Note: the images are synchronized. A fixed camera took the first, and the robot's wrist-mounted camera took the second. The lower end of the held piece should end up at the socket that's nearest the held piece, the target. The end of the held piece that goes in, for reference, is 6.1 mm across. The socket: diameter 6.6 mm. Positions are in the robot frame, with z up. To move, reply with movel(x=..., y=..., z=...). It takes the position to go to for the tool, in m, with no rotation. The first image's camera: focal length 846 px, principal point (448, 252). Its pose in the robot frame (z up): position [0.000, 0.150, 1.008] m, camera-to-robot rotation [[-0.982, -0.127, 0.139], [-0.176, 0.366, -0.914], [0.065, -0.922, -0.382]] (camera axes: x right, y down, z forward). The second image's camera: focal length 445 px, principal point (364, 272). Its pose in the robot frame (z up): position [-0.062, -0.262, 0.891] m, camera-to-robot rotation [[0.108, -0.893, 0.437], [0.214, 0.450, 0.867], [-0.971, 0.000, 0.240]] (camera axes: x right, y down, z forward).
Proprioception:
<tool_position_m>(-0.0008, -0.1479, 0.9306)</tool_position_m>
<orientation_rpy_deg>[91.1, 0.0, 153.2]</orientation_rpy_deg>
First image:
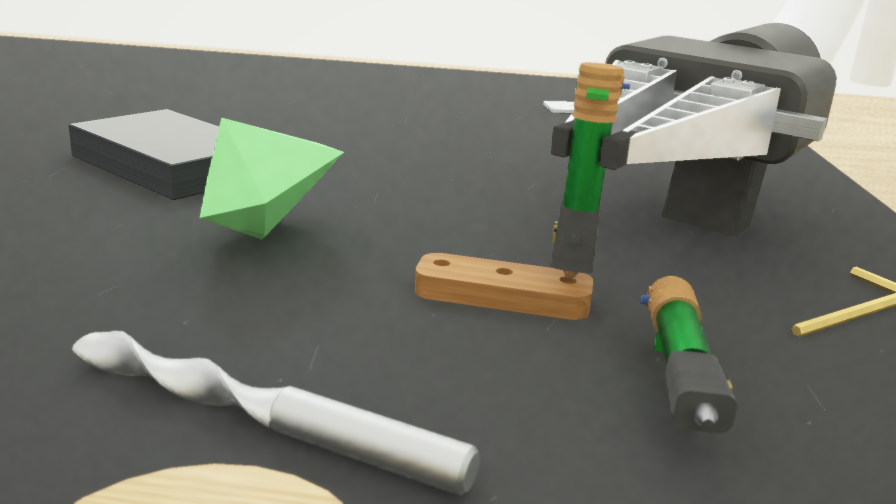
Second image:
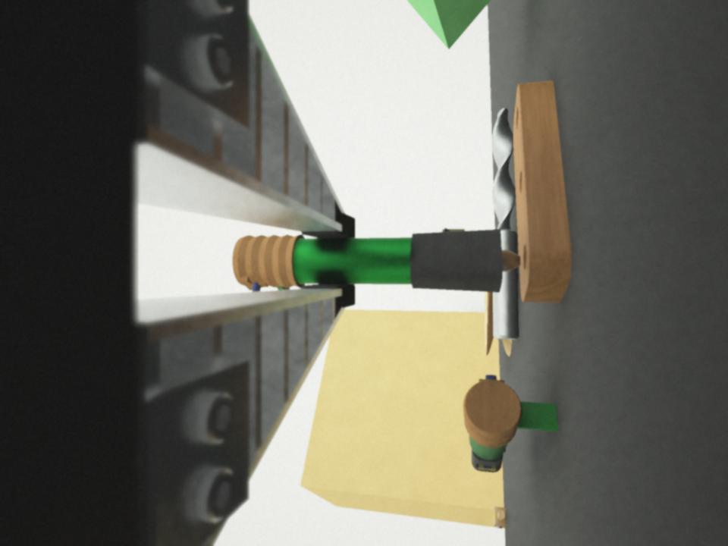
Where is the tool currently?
(-0.0008, -0.1479, 0.9306)

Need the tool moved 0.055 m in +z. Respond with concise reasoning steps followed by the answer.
Now at (-0.0008, -0.1479, 0.9306)
Move by (0.0000, 0.0000, 0.0550)
x: -0.0008 + 0.0000 = -0.0008
y: -0.1479 + 0.0000 = -0.1479
z: 0.9306 + 0.0550 = 0.9856
Answer: movel(x=-0.0008, y=-0.1479, z=0.9856)
